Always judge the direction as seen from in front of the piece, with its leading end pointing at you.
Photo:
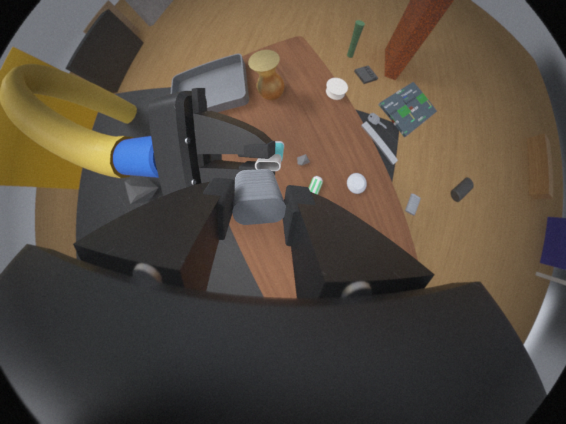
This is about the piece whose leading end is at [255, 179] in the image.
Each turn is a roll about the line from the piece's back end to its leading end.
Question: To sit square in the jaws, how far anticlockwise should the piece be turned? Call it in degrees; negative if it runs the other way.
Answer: +7.5

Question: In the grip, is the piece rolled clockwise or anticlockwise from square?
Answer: Clockwise

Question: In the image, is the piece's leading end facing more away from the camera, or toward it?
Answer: Away
